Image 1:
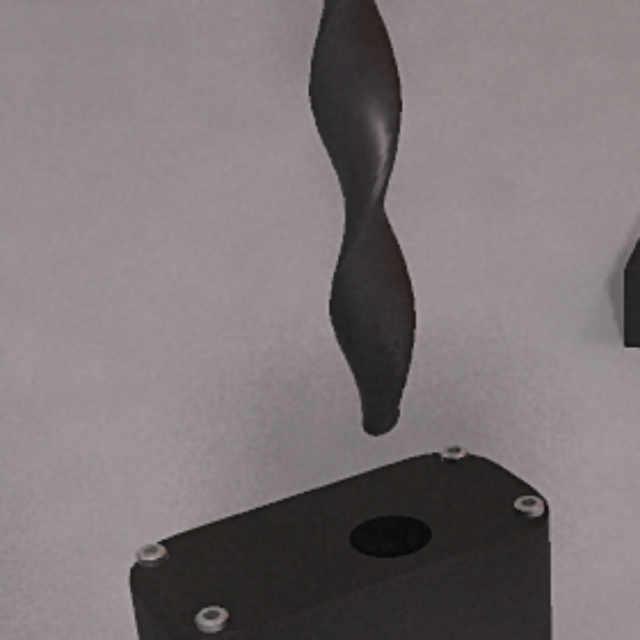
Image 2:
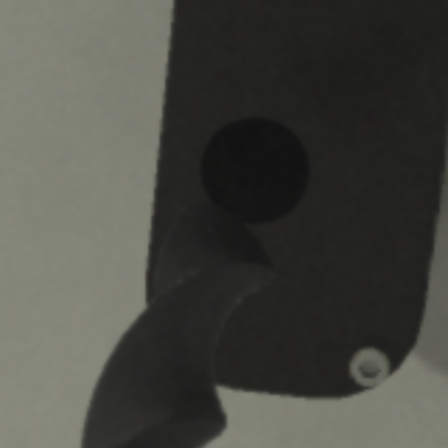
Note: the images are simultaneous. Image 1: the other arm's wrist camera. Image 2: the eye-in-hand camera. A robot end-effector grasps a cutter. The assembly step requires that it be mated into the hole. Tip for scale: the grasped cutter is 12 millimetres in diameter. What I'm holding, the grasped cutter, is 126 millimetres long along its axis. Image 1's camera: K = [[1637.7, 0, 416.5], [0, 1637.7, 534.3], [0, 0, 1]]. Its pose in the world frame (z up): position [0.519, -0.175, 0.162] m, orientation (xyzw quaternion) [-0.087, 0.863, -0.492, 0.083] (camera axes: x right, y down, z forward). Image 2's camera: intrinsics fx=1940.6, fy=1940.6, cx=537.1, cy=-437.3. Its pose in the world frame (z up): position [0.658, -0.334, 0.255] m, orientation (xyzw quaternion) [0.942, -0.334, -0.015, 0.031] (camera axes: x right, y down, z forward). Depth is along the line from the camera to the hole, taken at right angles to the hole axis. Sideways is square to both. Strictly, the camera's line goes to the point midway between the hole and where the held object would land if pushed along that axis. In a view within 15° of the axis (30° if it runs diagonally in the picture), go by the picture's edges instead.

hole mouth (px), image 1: (390, 536)
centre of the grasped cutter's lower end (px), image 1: (380, 417)
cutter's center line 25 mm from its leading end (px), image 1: (367, 252)
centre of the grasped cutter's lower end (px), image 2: (226, 242)
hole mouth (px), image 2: (255, 170)
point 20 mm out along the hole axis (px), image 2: (225, 244)
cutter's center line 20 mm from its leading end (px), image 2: (191, 330)
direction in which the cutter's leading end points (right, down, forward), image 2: [0.00, -0.07, 1.00]
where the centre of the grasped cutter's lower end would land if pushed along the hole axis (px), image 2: (255, 169)
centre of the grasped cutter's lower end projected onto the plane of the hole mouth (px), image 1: (389, 536)
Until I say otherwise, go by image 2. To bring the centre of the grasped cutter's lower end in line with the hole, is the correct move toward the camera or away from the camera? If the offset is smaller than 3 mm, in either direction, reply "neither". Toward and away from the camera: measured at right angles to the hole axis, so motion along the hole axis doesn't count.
neither
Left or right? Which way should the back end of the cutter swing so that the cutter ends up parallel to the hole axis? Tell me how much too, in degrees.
0°
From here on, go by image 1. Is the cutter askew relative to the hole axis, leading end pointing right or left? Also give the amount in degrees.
0°
